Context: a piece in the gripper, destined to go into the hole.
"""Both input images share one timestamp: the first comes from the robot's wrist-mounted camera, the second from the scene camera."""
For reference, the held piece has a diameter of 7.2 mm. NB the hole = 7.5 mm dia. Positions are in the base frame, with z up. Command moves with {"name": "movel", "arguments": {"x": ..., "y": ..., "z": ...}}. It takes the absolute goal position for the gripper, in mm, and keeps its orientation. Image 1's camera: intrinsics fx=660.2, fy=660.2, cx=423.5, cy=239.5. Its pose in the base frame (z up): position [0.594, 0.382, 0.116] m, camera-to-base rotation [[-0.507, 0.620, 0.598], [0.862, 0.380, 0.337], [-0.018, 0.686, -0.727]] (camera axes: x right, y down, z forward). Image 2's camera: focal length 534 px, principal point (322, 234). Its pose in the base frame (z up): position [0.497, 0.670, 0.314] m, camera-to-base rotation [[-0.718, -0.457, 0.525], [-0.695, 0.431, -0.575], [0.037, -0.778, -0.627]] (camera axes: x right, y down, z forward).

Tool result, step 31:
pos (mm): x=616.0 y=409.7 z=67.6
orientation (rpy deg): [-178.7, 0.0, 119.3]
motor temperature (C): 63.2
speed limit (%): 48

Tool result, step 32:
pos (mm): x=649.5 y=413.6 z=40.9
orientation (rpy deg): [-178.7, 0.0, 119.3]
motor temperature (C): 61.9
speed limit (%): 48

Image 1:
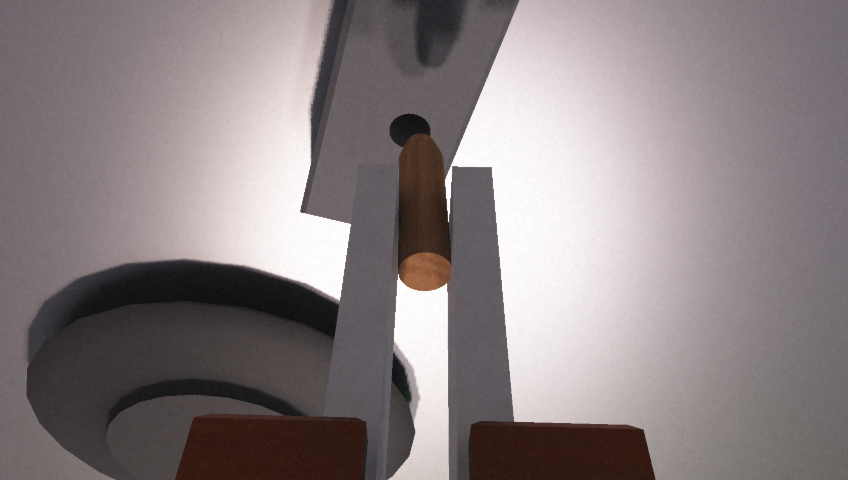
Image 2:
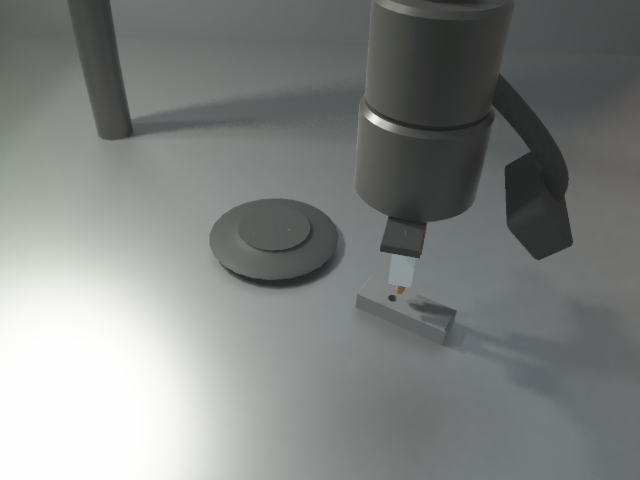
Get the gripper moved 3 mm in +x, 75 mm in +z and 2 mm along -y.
{"name": "movel", "arguments": {"x": 652.5, "y": 411.6, "z": 115.9}}
